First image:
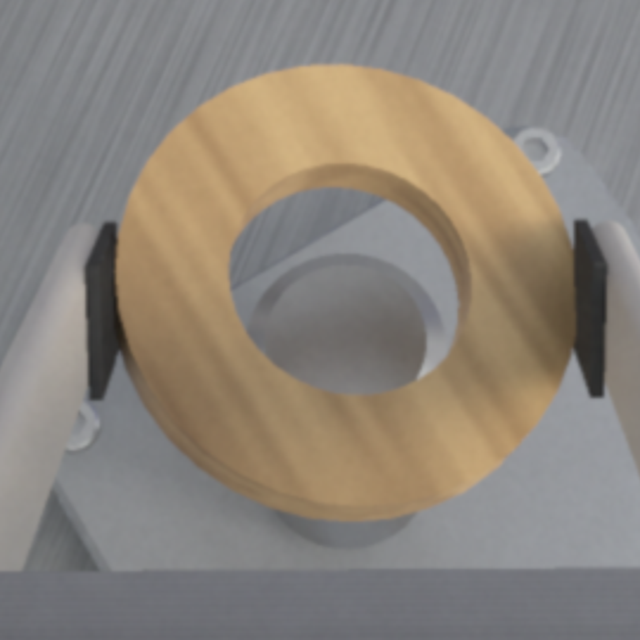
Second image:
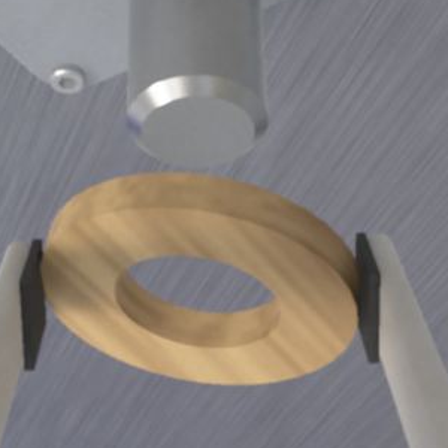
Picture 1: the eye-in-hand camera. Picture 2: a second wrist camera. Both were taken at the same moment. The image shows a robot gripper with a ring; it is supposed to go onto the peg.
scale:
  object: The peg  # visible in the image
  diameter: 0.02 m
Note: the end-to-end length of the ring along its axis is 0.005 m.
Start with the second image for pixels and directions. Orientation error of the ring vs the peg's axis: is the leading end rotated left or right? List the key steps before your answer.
Leading end at [203, 267]
10 mm back along its center line: [190, 336]
If it were straight, that would be at [205, 336]
The difference has a component of 14.4 px left
At about 8.25 px/mm, that's 14.4 / 8.25 = 1.7 mm
Its back end leans asin(1.7 / 10) = 10° that way, so its leading end points right
So: Right
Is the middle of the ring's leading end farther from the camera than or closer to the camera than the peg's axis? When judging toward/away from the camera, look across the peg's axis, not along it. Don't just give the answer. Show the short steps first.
The second image: leading end at [203, 267], peg at [197, 133]
The first image: leading end at [340, 298], peg at [345, 340]
Let g be the gap along the axis, d the offset away from the second image's camera, and s the offset to the right in the second image
s ≈ 0.4 mm
In the second image it looks 16.9 mm out along the axis: 0.78 g + 0.63 d = 16.9
In the first image it looks 3.7 mm out along the axis: 0.32 g + 0.95 d = 3.7
Solving: g = 25.4 mm, d = -4.7 mm
So: Closer
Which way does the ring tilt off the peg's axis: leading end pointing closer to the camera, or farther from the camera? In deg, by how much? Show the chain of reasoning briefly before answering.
If it were straight, the ring would be seen about 56° from end-on
It's seen about 57° from end-on
Its back end leans 57 - 56 = 1° farther from the camera, so its leading end points closer to the camera
So: 1° closer
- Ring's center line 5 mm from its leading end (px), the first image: [350, 278]
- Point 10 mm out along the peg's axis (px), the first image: [345, 306]
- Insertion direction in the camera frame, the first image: [0.00, 0.38, 0.93]
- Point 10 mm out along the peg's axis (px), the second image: [198, 190]
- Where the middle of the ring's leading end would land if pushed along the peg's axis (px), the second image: [200, 110]
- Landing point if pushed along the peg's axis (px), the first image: [341, 389]
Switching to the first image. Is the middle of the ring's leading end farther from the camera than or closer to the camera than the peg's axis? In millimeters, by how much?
5.0 mm closer
